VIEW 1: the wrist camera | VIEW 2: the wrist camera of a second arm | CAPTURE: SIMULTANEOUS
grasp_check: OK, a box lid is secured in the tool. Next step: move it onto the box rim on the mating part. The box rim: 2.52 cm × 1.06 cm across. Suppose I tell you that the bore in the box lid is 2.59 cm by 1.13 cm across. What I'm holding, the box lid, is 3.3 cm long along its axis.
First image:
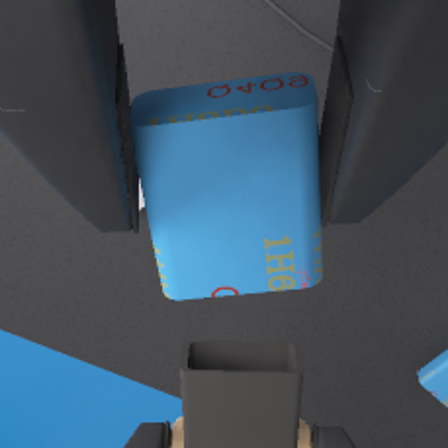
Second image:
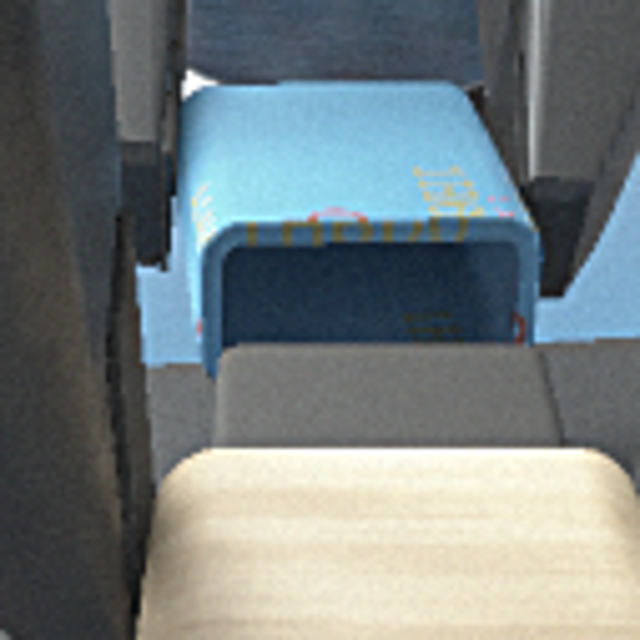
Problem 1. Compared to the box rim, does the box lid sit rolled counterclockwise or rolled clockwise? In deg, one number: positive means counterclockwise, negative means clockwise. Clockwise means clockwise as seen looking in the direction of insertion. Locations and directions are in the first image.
1

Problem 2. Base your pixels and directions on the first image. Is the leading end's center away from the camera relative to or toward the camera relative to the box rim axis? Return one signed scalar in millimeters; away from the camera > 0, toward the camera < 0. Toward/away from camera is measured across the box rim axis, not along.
-0.2

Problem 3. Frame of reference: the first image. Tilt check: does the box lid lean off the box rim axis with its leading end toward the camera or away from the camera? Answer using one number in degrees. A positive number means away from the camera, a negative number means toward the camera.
3

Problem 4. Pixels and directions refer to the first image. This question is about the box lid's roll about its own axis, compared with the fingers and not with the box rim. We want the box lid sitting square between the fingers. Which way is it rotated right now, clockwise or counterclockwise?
Right now it's rotated clockwise, by 3°.

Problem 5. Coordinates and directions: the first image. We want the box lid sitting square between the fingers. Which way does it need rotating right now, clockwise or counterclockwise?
It needs rotating counterclockwise, by 3°.

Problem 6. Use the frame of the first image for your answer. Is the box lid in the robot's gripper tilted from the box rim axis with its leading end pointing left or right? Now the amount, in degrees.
Right, 6°

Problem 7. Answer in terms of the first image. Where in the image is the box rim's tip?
[241, 356]

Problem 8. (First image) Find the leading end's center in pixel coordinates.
[241, 272]

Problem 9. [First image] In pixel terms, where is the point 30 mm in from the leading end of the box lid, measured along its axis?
[223, 118]

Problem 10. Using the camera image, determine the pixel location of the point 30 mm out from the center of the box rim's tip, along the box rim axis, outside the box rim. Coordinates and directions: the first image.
[243, 226]

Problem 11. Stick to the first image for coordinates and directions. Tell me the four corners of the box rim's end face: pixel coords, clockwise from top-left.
[183, 340], [301, 341], [304, 373], [179, 371]

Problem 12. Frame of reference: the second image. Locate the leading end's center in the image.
[370, 307]

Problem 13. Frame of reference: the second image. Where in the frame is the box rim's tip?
[381, 411]

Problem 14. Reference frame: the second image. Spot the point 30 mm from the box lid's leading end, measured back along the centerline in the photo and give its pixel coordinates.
[328, 175]

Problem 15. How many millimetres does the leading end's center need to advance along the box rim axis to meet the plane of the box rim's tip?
20.4 mm

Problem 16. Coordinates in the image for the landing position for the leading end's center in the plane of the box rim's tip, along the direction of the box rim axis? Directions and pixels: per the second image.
[378, 409]

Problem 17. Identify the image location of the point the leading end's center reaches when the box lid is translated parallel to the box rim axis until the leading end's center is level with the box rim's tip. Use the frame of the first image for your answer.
[240, 356]

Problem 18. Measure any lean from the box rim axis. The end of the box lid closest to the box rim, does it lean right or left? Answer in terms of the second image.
It leans right.

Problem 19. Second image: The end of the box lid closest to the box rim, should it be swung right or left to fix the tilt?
It should be swung left.
